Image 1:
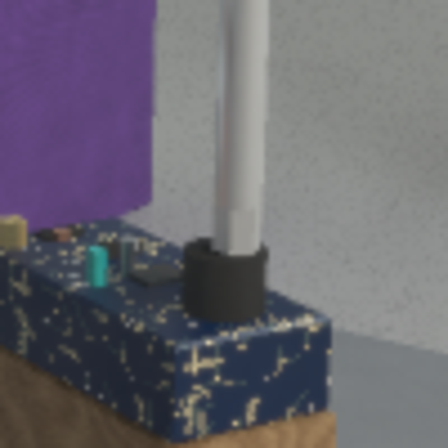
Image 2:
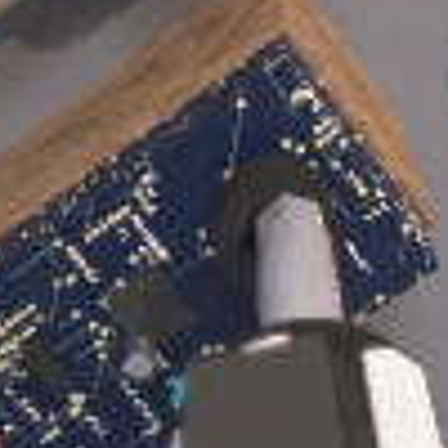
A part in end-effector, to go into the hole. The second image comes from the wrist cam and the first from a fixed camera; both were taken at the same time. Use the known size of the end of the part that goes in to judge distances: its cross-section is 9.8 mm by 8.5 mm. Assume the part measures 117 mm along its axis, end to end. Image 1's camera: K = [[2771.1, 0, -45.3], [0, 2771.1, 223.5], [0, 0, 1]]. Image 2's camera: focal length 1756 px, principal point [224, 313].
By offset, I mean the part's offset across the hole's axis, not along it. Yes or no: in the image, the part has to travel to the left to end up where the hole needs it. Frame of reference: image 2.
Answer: Yes
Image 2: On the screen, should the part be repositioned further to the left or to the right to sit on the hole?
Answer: It should be repositioned further to the left.
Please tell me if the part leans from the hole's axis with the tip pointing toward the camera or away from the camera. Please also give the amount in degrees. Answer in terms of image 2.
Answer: 0°
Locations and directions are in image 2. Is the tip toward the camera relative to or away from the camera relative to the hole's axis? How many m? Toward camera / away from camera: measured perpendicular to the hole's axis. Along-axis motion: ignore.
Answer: Toward, 0.002 m
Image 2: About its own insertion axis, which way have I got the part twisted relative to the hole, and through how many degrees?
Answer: Clockwise, through 21 degrees.
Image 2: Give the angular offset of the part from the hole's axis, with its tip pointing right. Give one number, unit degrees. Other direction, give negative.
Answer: 0
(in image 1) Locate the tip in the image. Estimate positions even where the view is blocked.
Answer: [236, 251]
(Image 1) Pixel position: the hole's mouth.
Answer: [225, 248]
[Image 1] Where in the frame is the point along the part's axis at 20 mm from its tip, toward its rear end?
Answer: [239, 154]
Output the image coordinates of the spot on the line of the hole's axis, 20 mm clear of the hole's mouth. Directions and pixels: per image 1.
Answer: [228, 152]
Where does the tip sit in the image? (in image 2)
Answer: [291, 226]
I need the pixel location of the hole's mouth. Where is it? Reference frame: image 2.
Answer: [277, 241]
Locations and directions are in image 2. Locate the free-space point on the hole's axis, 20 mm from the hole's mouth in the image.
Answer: [281, 292]
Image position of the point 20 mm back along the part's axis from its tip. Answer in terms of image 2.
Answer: [296, 276]
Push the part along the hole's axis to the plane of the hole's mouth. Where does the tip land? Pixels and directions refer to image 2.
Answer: [291, 225]
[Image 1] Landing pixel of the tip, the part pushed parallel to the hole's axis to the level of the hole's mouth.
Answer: [236, 252]
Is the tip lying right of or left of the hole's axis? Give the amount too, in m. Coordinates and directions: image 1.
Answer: Right, 0.002 m
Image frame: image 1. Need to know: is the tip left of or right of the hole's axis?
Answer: Right
